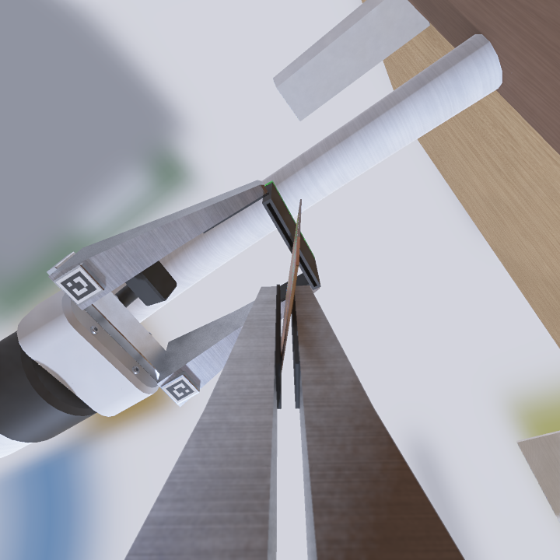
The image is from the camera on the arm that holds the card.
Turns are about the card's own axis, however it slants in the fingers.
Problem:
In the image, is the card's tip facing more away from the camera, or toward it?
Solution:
away
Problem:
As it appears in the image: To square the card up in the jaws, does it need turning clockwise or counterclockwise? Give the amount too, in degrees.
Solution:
counterclockwise, 9°
